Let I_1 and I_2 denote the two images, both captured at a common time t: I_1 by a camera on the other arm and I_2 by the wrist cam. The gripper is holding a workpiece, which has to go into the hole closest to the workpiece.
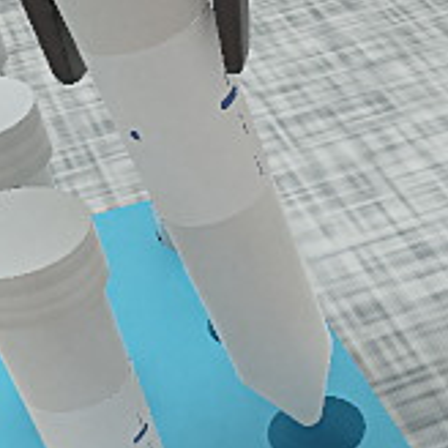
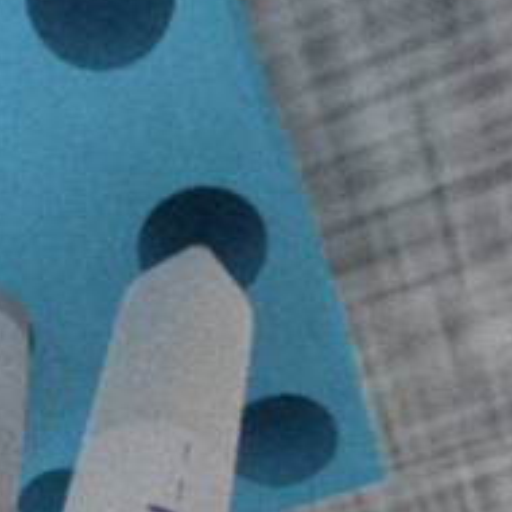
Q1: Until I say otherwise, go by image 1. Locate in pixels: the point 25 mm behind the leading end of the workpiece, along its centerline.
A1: (274, 332)
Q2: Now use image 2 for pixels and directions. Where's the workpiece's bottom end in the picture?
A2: (198, 260)
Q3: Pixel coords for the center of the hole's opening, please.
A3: (202, 248)
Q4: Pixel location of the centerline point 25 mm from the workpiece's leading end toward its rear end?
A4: (180, 344)
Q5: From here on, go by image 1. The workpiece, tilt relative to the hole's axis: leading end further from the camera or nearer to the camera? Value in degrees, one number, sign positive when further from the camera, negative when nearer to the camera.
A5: 1
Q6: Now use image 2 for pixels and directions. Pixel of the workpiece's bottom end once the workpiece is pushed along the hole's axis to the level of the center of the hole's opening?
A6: (196, 248)
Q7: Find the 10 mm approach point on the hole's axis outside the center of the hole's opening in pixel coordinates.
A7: (205, 277)
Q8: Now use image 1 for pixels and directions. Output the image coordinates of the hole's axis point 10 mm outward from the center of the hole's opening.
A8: (310, 396)
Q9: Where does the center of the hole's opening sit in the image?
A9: (316, 429)
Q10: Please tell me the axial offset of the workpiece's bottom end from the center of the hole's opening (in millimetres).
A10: 4
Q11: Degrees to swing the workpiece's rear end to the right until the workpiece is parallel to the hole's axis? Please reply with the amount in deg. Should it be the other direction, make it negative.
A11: 9
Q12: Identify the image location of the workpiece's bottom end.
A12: (309, 416)
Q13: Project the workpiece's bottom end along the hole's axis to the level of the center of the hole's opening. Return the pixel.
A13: (312, 429)
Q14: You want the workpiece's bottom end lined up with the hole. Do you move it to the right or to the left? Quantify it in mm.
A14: 1 mm right
